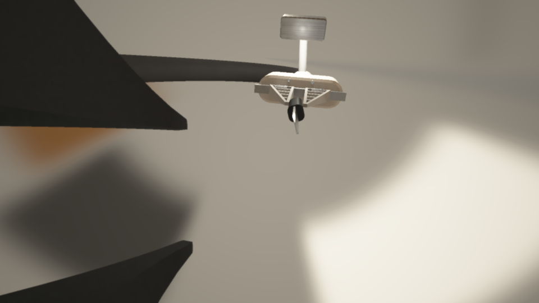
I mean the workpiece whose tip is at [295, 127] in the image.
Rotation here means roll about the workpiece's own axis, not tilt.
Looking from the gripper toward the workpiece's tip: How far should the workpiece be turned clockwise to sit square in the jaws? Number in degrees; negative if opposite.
-18
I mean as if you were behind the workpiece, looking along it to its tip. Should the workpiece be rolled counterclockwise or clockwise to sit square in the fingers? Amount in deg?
18° counterclockwise
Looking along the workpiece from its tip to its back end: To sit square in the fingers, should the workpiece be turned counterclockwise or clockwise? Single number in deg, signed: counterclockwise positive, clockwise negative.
-18
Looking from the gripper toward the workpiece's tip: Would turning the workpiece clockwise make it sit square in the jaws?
No
